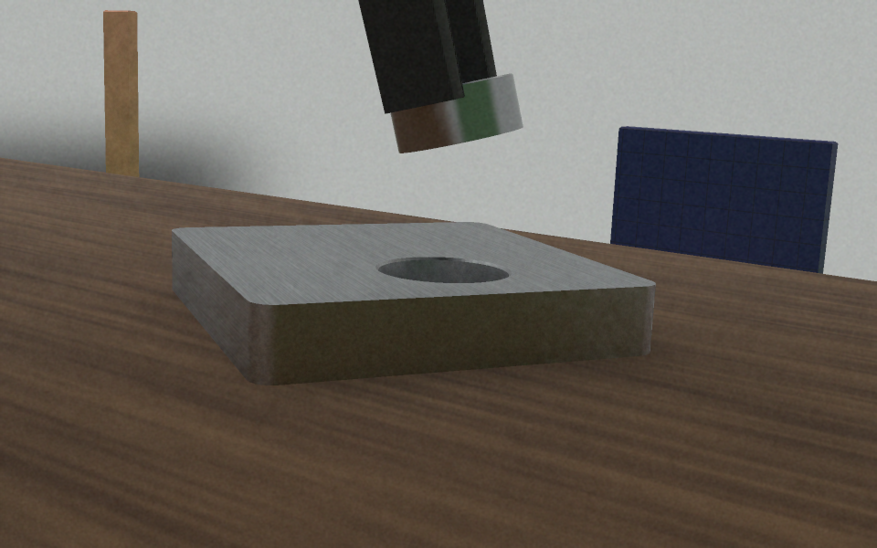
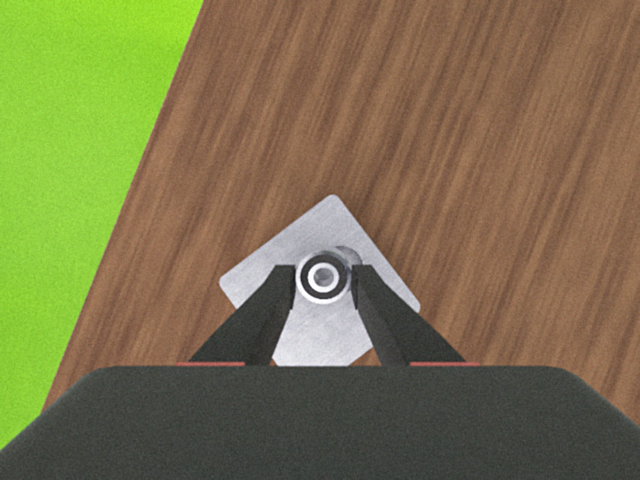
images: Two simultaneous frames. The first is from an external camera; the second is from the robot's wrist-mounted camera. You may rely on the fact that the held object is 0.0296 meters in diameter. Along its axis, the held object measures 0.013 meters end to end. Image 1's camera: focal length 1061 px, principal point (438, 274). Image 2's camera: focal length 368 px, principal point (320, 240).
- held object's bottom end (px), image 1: (460, 139)
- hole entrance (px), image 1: (443, 269)
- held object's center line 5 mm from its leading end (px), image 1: (456, 118)
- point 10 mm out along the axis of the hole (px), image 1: (445, 226)
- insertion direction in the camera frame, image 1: [-0.04, 0.98, 0.19]
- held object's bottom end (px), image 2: (323, 270)
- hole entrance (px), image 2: (340, 269)
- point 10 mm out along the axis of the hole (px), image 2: (340, 270)
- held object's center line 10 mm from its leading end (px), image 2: (323, 276)
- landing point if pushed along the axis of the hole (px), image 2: (324, 268)
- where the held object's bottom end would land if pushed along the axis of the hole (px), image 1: (455, 262)

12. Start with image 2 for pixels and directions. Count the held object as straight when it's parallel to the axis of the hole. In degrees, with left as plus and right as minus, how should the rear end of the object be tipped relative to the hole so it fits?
+2.1°

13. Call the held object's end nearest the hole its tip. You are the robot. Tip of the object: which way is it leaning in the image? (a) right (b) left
b

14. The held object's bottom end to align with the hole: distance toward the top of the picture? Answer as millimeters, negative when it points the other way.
-0.4

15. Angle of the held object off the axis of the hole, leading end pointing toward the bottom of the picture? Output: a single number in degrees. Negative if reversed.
-14.1

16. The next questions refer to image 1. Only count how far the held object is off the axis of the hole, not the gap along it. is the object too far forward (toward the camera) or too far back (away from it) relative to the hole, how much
too far back, 9.6 mm

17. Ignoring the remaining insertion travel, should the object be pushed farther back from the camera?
No.
